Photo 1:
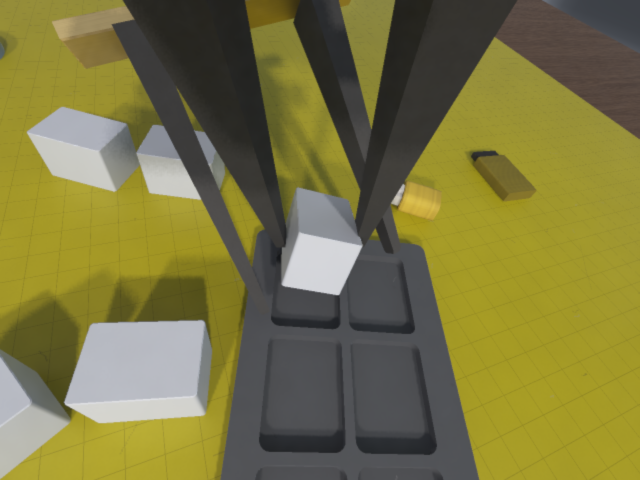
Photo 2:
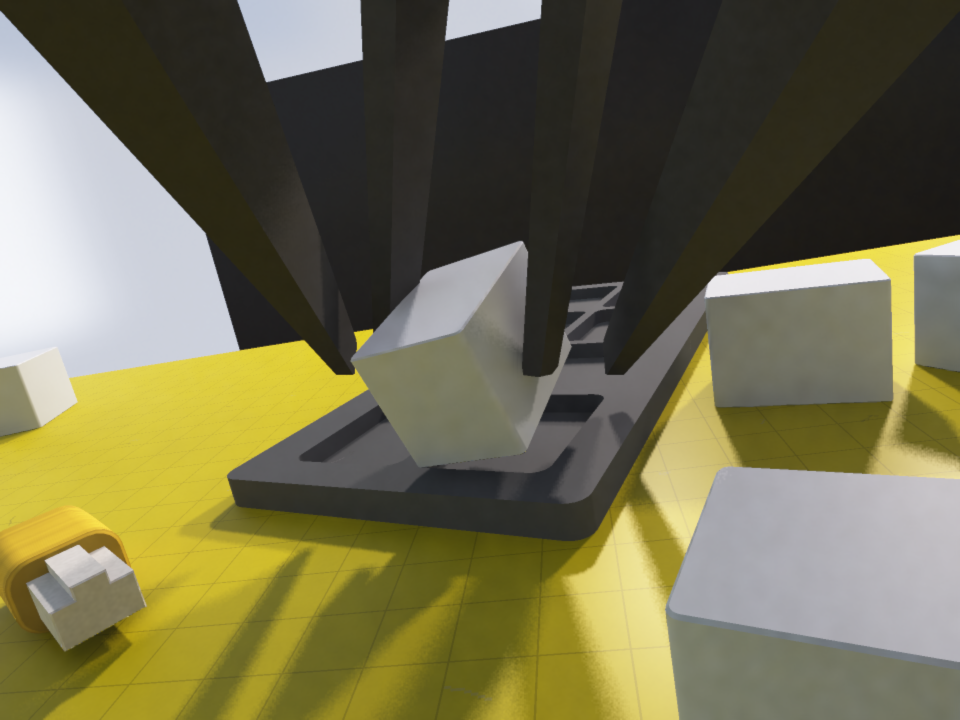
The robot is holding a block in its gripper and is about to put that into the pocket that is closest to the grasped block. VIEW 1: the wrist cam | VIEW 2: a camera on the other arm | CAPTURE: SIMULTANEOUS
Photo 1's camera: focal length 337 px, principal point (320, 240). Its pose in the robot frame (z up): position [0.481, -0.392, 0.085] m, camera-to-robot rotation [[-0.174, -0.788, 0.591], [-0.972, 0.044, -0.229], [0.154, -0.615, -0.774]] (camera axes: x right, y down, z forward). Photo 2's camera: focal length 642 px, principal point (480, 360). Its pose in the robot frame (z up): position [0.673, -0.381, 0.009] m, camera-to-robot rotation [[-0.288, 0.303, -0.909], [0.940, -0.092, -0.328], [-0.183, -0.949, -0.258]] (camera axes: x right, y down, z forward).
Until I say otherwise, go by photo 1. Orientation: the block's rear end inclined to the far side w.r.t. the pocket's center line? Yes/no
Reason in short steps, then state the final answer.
If it were straight, the block would be seen about 35° from end-on
It's seen about 53° from end-on
Its rear end leans 53 - 35 = 18° to the far side, so its lower end points to the near side
=> Yes

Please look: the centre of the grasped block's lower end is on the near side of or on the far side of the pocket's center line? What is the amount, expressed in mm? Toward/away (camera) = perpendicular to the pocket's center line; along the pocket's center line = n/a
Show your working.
Photo 1: lower end at (308, 262), pocket at (307, 285)
Photo 2: lower end at (498, 404), pocket at (516, 427)
Let g be the gap along the axis, d the offset away from photo 1's camera, and s the offset to the right in photo 1
s ≈ -1.6 mm
In photo 1 it looks 9.3 mm out along the axis: 0.52 g + 0.85 d + 0.01 s = 9.3
In photo 2 it looks 5.2 mm out along the axis: 0.93 g - 0.29 d + 0.22 s = 5.2
Solving: g = 7.9 mm, d = 6.1 mm
=> Far side, 6.1 mm

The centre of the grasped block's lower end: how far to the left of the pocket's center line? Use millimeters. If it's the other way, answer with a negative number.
+1.6

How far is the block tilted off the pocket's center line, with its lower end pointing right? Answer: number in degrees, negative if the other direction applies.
-6
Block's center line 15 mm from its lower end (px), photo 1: (319, 234)
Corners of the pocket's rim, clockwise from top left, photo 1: (277, 246), (337, 252), (341, 329), (270, 325)
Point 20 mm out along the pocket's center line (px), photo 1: (313, 258)
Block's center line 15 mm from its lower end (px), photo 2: (465, 341)
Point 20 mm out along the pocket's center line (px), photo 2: (499, 336)
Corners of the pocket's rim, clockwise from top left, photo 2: (410, 466), (495, 395), (607, 393), (545, 473)
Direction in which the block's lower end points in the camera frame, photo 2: [0.44, 0.81, 0.40]
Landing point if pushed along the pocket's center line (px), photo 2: (505, 440)
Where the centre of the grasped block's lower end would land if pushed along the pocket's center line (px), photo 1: (306, 272)
